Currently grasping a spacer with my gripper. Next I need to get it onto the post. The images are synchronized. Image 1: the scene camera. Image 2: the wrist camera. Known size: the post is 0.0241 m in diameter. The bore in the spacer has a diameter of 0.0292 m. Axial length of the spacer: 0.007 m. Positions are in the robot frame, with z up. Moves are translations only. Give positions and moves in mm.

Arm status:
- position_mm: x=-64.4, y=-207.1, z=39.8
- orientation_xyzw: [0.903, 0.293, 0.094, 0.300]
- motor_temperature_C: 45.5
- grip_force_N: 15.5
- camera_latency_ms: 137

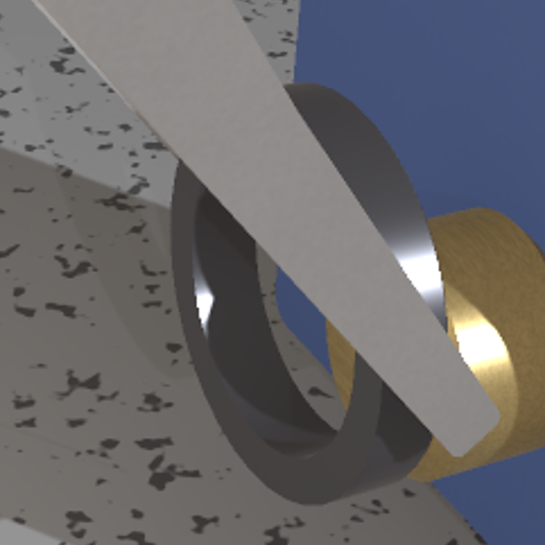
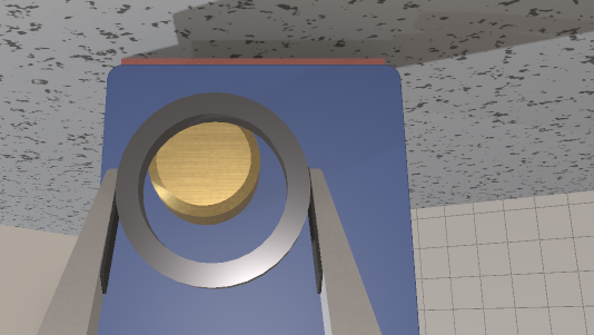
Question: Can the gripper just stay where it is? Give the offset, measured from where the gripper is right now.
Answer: x=0.0, y=0.0, z=0.0
